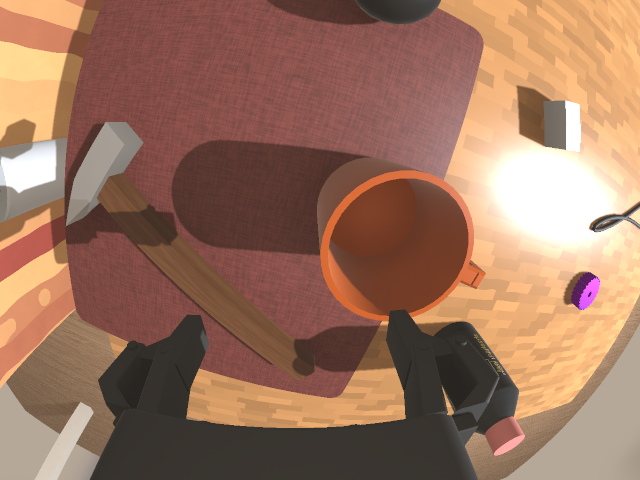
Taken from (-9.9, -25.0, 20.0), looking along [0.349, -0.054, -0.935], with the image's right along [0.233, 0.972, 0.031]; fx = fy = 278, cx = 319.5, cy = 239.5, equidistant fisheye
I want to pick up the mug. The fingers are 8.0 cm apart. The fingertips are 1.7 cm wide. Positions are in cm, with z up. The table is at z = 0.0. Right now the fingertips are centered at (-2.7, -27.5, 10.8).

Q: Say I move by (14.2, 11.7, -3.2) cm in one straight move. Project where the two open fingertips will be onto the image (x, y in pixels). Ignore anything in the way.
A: (437, 401) and (513, 381)

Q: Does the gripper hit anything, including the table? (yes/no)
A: yes
